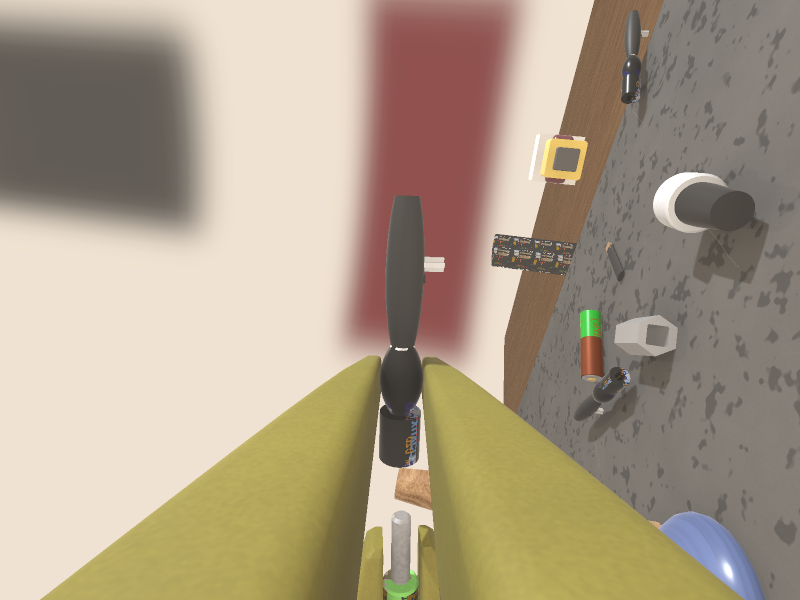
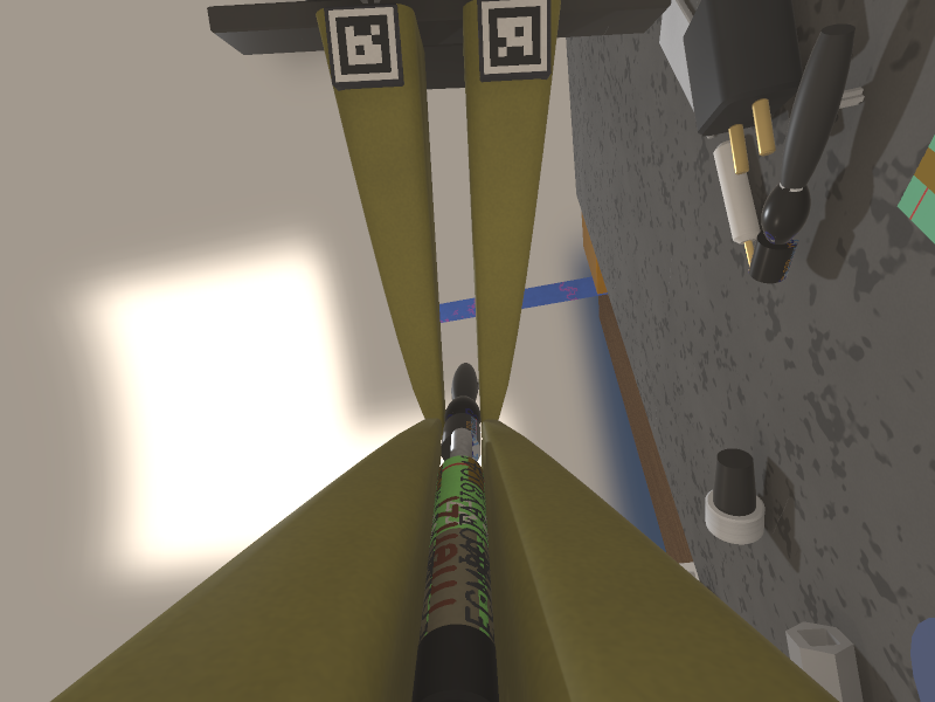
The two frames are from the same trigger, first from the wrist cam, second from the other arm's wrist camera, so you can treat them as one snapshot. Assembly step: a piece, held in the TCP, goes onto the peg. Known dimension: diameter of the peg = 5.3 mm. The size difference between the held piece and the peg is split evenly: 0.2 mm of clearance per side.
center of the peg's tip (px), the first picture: x=401, y=515
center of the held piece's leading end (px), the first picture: x=398, y=456
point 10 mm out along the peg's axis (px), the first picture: x=401, y=481
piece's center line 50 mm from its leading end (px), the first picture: x=404, y=285
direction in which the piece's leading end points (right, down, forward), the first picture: [-0.03, 0.98, 0.19]
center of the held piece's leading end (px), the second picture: x=460, y=451
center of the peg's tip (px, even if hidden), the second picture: x=461, y=436
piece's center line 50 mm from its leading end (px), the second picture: x=464, y=389
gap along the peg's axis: 11.1 mm
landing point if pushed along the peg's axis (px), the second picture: x=460, y=471
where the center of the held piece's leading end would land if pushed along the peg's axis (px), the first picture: x=398, y=491
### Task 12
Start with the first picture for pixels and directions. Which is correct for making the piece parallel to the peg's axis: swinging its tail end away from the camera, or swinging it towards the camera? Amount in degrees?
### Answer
away, 1 deg
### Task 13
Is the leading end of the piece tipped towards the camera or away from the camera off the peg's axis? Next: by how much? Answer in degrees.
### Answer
away, 1 deg
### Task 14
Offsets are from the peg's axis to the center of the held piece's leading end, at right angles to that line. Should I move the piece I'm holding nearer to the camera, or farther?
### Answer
I should move it nearer.
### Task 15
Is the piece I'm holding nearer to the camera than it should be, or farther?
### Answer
It's farther than it should be.
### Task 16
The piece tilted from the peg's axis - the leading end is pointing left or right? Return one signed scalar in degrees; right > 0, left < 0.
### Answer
-1
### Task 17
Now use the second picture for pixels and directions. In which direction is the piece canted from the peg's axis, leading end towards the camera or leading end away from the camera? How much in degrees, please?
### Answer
away, 1 deg
